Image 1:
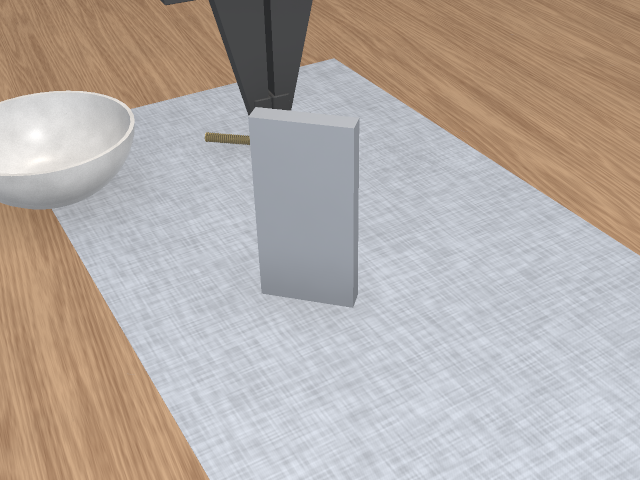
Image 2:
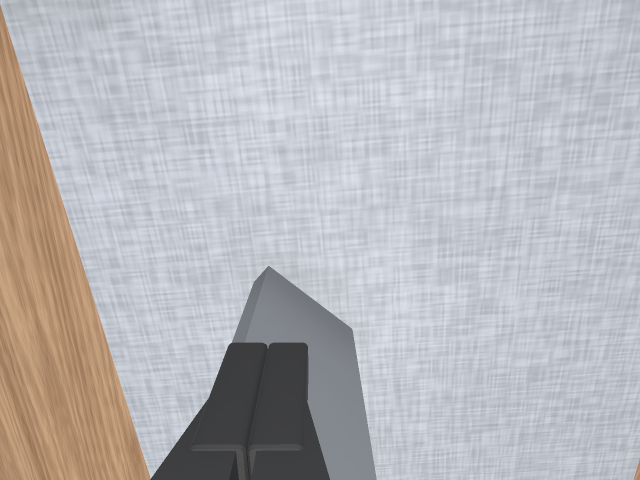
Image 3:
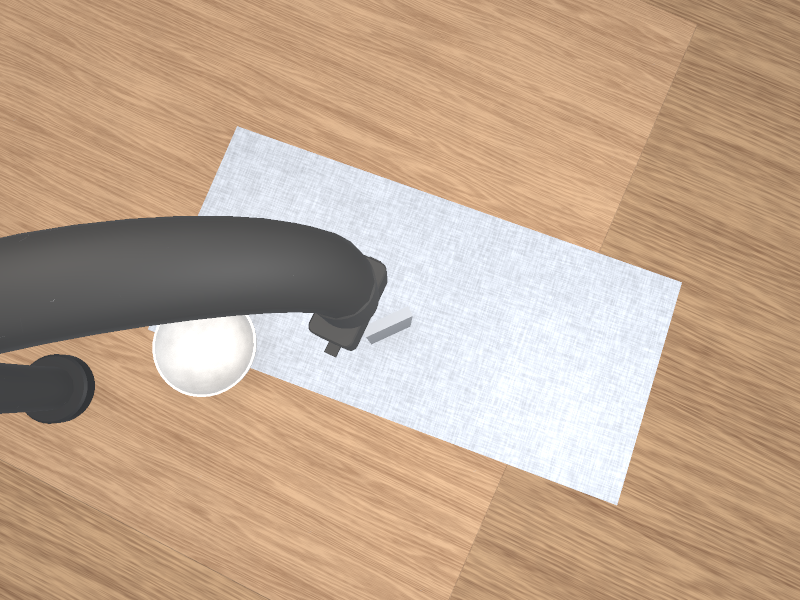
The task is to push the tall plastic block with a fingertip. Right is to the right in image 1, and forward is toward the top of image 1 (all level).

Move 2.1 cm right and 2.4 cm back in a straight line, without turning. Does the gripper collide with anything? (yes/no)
yes
